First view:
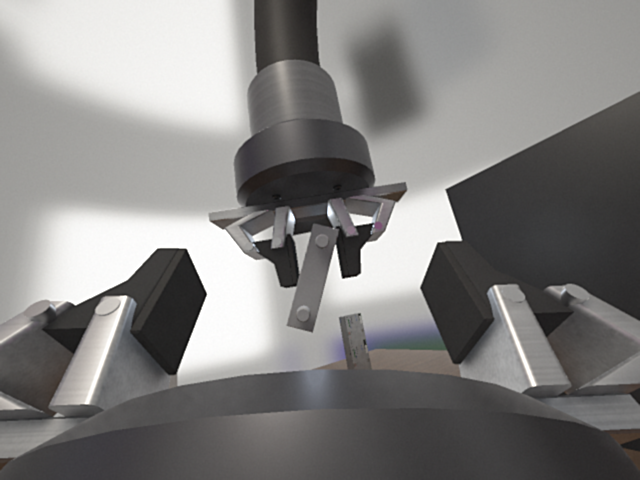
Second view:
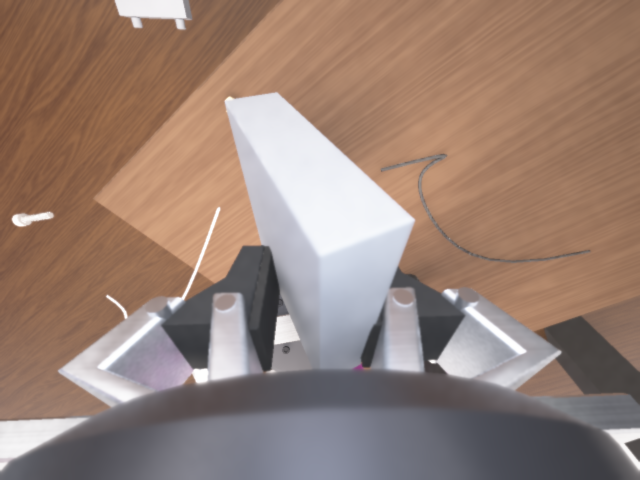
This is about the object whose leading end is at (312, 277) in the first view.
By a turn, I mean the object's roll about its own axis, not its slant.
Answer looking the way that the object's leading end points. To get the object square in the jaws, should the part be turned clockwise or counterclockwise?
Clockwise

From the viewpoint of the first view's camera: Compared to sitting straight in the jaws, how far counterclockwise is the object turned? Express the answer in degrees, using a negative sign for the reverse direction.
-24
